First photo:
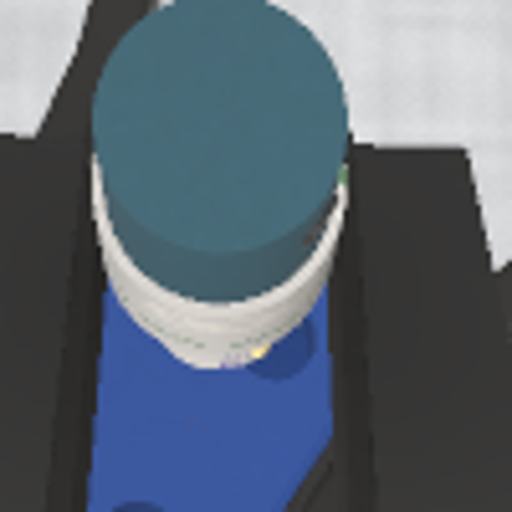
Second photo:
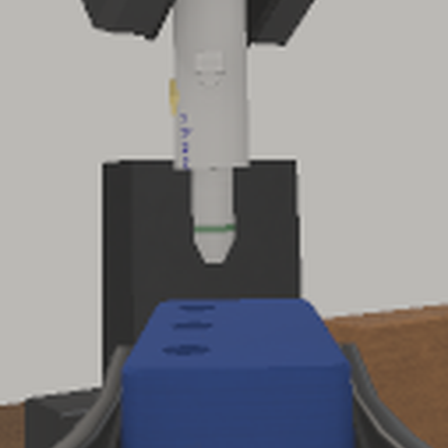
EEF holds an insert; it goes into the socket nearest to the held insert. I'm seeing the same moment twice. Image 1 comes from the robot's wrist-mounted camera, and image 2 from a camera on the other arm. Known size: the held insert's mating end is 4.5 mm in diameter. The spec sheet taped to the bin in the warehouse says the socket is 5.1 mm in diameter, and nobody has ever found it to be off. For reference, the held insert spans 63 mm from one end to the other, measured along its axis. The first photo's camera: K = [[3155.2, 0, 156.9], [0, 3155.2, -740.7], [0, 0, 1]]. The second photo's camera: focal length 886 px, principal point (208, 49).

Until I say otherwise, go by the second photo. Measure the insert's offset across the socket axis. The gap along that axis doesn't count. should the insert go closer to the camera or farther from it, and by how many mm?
closer to the camera, 2.1 mm
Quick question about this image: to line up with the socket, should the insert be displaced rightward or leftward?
It should be displaced leftward.
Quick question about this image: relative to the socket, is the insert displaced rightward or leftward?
It's displaced rightward.
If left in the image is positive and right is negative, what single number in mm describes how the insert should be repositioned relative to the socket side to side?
+3.2 mm
